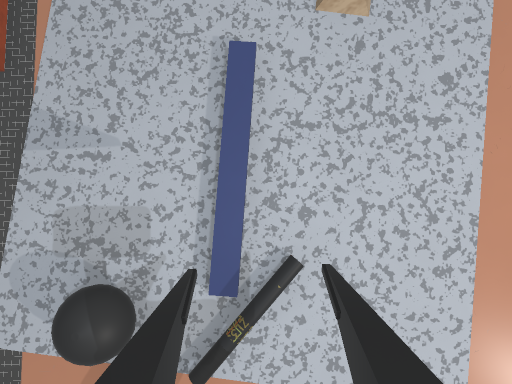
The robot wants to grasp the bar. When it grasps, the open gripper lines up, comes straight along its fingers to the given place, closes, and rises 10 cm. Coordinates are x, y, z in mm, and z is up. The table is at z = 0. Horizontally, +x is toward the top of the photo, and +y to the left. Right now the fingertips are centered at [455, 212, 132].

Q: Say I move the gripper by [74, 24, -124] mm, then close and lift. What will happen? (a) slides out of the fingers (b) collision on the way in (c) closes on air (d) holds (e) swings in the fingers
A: d

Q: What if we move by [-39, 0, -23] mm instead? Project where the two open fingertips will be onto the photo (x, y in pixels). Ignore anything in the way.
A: [203, 332] and [315, 328]

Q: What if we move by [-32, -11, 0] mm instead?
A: [217, 333] and [344, 329]
